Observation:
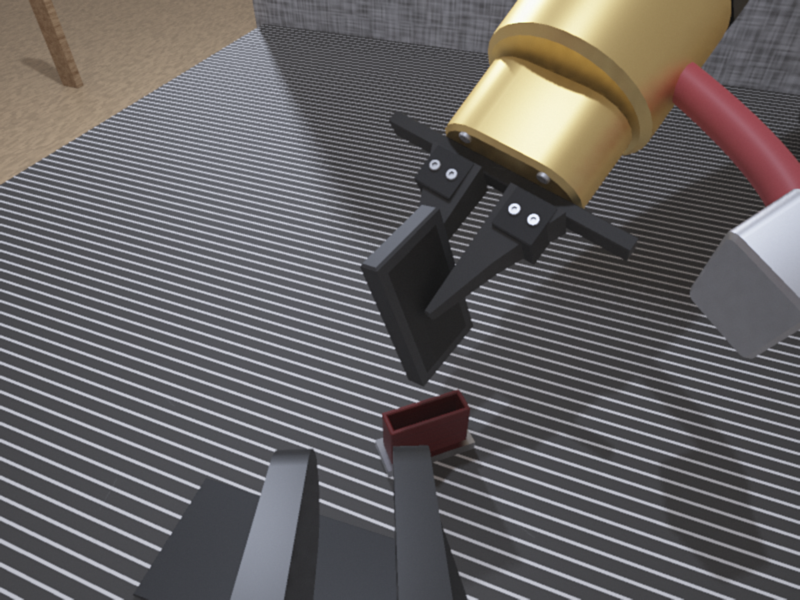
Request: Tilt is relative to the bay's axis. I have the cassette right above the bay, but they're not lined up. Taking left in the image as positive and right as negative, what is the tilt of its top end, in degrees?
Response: 16°
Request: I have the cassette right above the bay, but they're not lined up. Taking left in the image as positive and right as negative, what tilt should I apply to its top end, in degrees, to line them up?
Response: -16°
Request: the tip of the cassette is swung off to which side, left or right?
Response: right
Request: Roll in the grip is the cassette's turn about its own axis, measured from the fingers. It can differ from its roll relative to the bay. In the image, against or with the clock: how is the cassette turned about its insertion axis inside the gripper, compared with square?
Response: against the clock
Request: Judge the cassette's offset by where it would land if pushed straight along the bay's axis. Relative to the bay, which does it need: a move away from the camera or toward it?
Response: away
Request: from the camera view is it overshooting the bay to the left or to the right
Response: to the right
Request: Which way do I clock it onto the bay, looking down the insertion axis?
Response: Clockwise
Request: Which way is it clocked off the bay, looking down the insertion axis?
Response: Counterclockwise
